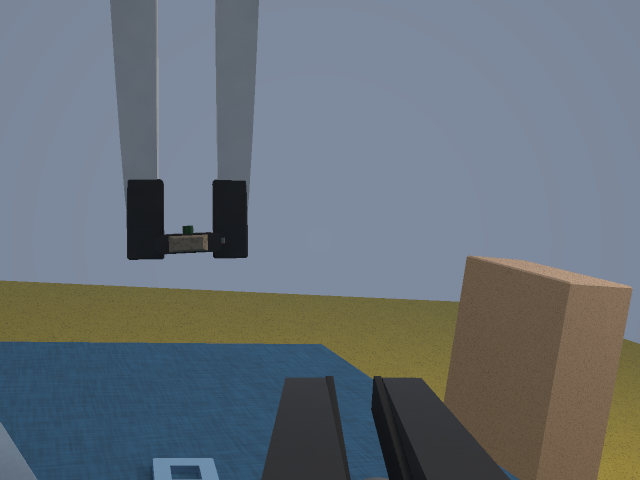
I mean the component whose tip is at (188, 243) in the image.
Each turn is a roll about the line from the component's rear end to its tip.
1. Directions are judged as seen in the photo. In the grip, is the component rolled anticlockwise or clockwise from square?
Anticlockwise
